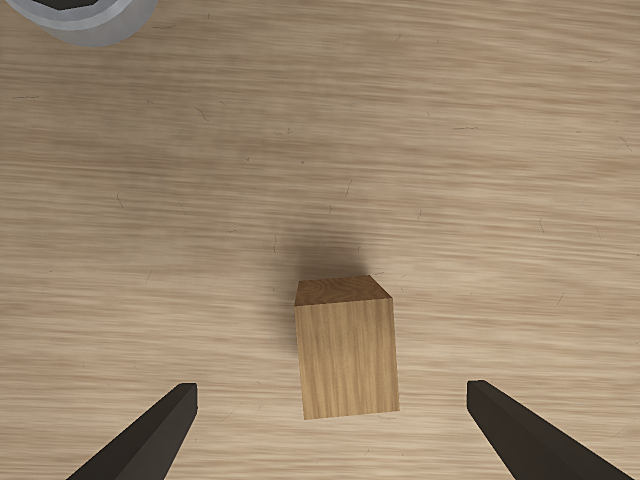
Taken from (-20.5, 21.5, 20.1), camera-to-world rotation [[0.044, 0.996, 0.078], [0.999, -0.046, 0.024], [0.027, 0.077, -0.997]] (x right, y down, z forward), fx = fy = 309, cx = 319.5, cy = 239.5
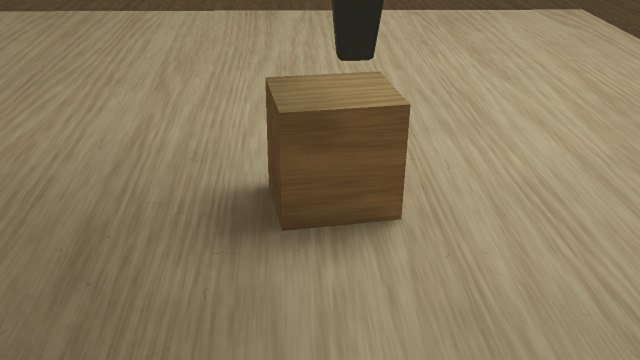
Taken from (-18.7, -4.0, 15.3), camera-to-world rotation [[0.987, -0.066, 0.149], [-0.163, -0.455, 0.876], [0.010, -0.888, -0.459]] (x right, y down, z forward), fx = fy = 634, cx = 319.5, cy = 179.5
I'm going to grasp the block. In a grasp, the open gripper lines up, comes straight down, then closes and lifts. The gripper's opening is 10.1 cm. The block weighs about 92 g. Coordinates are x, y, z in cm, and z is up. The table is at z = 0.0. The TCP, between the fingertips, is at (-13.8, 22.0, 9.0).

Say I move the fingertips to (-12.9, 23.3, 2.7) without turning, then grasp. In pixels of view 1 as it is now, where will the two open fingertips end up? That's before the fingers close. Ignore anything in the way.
(261, 345) and (434, 344)

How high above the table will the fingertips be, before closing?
2.7 cm

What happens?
It's held firmly, and lifts cleanly.

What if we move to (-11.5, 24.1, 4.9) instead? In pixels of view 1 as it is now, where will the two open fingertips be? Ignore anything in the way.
(272, 391) and (467, 388)

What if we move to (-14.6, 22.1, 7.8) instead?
(210, 360) and (455, 358)

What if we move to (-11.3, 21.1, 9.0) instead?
(177, 460) and (442, 456)

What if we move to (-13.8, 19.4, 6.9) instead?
(155, 371) and (384, 369)
